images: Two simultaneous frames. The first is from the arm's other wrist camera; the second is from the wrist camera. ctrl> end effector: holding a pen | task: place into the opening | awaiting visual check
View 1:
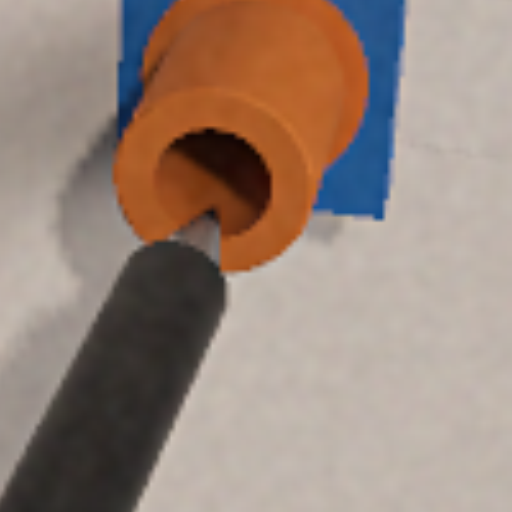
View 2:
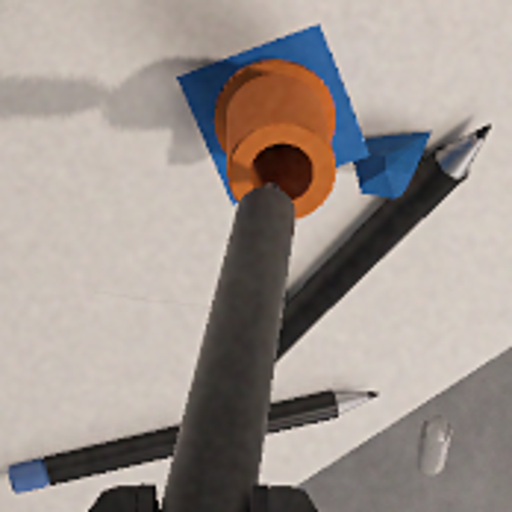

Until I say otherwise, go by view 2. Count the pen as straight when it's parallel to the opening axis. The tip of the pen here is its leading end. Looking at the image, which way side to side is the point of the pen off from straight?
Right
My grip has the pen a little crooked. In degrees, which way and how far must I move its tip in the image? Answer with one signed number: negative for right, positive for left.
6°
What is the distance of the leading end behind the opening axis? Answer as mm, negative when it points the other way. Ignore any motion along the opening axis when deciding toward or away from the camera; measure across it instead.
+0.8
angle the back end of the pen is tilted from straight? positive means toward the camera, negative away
+3°
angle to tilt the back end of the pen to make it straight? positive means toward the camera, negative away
-3°
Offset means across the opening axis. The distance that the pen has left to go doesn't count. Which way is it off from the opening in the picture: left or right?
Left
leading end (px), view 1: (213, 210)
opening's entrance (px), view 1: (212, 184)
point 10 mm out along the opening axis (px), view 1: (193, 231)
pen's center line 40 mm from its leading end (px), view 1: (79, 481)
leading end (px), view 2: (272, 182)
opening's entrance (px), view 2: (281, 173)
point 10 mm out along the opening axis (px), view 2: (285, 198)
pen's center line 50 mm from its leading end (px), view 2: (242, 329)
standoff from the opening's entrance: 1.6 mm
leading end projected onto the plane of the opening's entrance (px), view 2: (272, 179)
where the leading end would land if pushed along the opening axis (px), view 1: (216, 203)
